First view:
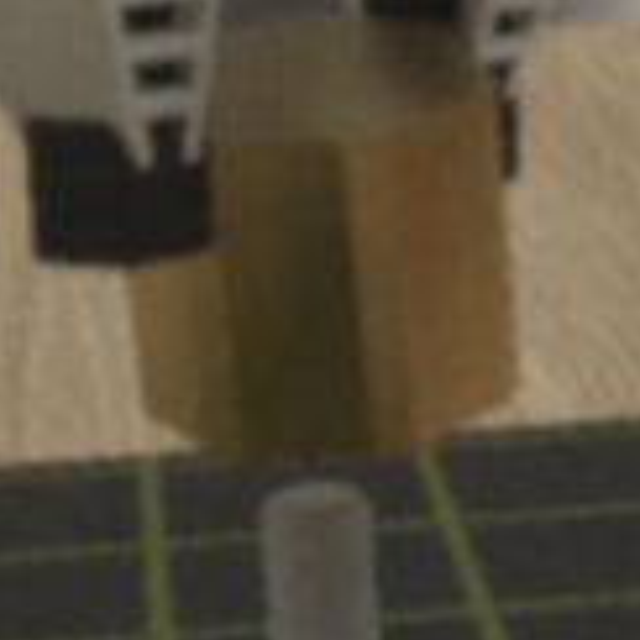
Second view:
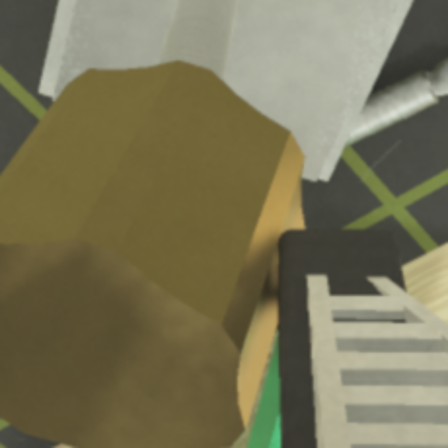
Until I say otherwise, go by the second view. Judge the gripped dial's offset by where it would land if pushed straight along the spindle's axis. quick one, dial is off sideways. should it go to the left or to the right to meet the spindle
to the left

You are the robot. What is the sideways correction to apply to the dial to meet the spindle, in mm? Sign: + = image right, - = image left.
-1.1 mm

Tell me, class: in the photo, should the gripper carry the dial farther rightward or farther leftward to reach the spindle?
It should carry it farther leftward.

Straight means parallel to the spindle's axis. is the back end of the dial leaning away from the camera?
yes

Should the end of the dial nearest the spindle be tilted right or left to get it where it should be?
left

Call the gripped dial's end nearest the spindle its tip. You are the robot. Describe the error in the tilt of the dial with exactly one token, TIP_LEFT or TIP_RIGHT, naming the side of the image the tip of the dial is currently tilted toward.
TIP_RIGHT

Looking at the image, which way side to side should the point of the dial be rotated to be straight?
Left

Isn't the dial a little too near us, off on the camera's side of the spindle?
No

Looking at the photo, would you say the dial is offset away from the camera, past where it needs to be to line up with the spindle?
Yes
